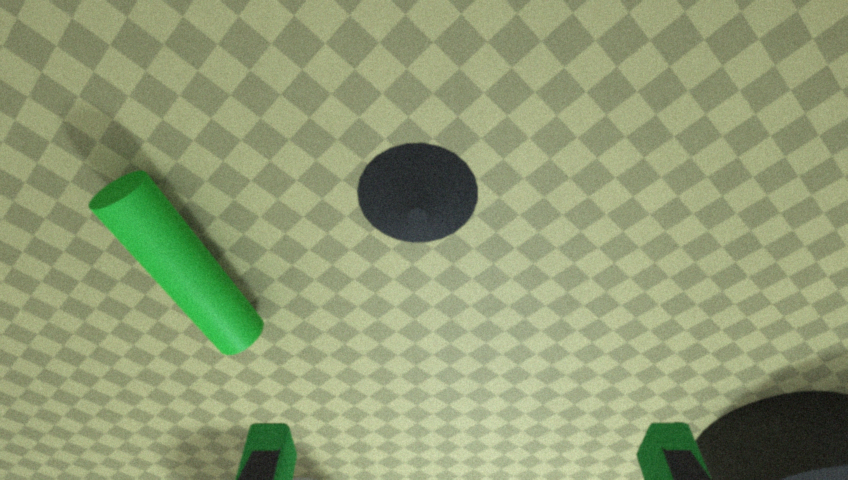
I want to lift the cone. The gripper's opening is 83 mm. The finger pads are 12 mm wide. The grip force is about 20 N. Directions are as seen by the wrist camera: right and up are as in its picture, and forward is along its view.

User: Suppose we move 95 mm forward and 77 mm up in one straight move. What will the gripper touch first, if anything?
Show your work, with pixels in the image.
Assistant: Path of the gripper's tip: (467, 439) to (449, 167)
Height above the table: 132 mm to 9 mm
Nothing is in the way.
Answer: Nothing
